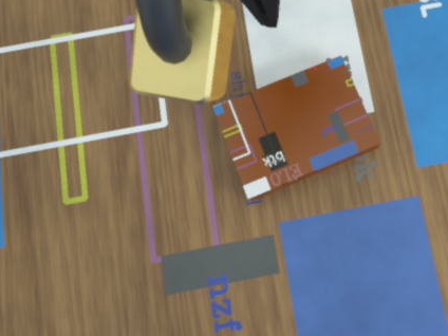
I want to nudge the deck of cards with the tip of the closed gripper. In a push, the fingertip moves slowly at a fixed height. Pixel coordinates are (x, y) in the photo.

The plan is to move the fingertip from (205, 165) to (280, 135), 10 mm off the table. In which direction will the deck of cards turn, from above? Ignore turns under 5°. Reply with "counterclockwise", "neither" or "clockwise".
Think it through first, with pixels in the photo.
In the photo, it goes mostly right.
The center of mass is at (297, 127).
The push's line passes through the center of mass.
Pushing right, through the center of mass, slides it with almost no turn.
Answer: neither
